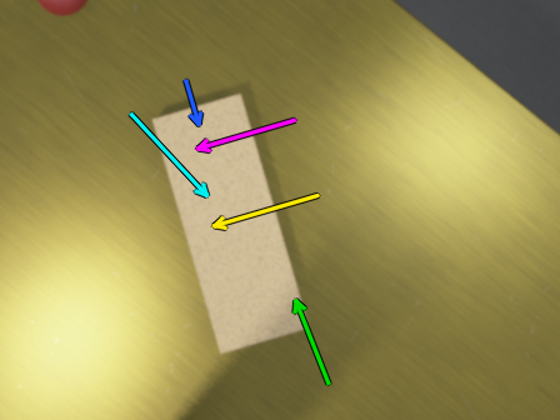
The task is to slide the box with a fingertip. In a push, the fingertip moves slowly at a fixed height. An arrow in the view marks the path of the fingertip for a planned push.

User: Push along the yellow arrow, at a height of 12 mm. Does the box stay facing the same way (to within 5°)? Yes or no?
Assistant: Yes

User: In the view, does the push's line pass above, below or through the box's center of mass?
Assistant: Through it

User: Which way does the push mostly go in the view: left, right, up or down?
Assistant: left
